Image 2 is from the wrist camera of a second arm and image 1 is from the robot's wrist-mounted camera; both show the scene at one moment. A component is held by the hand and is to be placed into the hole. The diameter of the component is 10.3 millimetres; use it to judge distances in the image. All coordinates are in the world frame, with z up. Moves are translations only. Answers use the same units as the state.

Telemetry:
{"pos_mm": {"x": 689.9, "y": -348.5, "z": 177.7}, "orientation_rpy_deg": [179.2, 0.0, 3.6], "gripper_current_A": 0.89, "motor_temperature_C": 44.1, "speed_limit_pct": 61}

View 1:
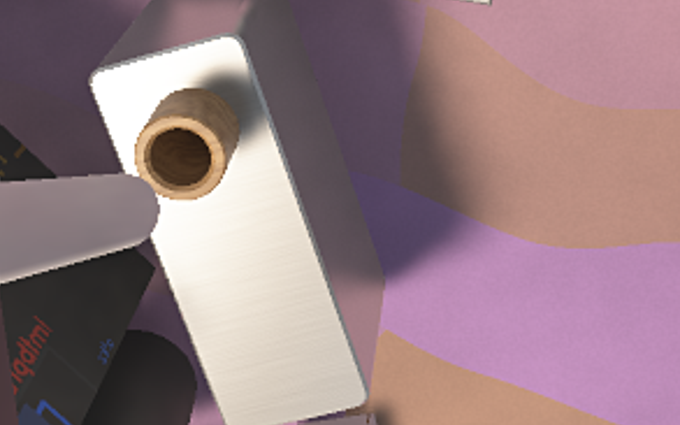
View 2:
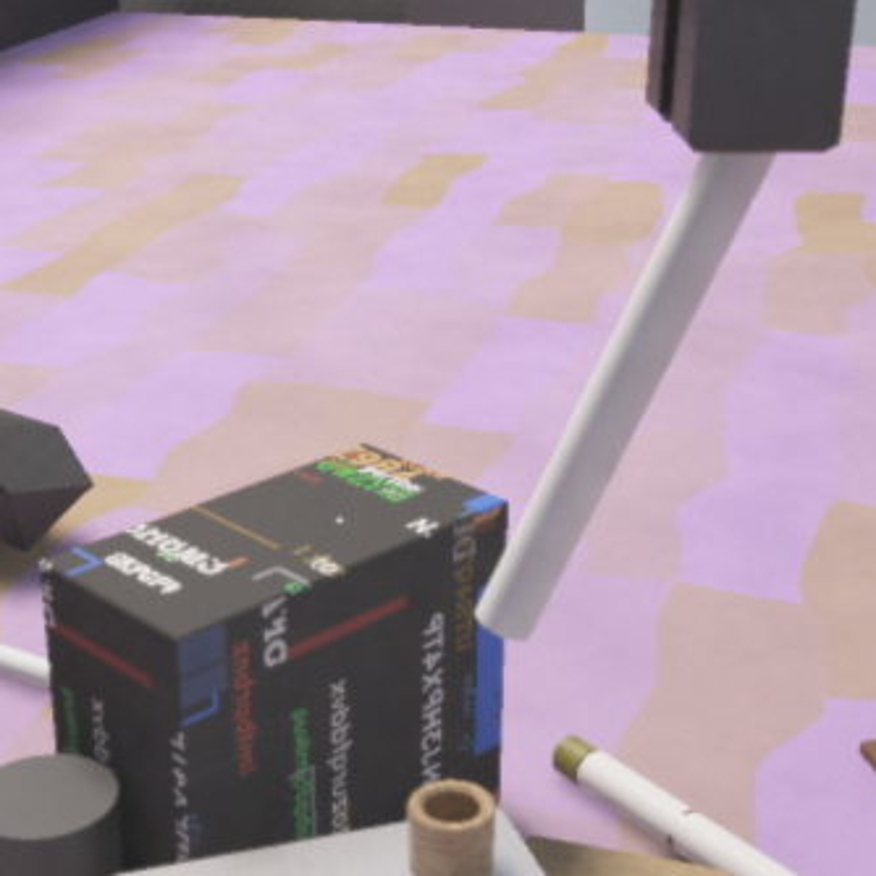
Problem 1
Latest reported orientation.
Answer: [179.2, 0.0, 3.6]
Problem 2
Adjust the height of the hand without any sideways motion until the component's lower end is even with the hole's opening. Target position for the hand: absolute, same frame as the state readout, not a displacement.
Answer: {"x": 689.9, "y": -348.5, "z": 140.9}
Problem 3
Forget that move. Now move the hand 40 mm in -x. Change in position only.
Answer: {"x": -40.0, "y": 0.0, "z": 0.0}
